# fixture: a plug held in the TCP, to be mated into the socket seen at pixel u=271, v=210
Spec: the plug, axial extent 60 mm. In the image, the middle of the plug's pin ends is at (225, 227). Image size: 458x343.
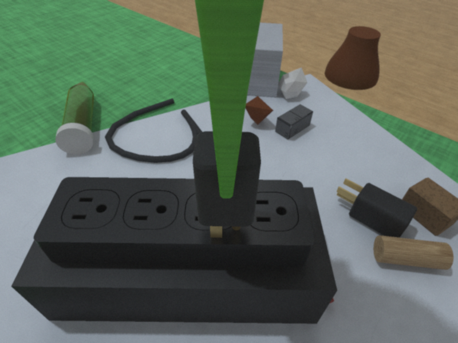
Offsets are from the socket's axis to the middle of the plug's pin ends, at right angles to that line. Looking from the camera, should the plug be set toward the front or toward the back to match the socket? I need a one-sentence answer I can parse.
It should be set toward the back.

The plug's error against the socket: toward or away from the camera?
Toward

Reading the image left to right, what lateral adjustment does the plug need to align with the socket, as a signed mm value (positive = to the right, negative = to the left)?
+25.0 mm

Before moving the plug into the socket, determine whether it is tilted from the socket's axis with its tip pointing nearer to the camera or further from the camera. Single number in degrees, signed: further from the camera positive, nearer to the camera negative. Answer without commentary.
0
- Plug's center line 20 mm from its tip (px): (226, 205)
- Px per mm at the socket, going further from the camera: 1.4
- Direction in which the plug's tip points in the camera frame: [-0.02, 0.69, 0.72]
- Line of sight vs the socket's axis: 38°

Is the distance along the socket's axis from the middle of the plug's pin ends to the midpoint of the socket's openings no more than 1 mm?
Yes
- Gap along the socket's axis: 0.2 mm
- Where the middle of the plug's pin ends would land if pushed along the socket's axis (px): (225, 227)
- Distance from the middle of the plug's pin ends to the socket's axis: 29.3 mm
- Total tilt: 0°
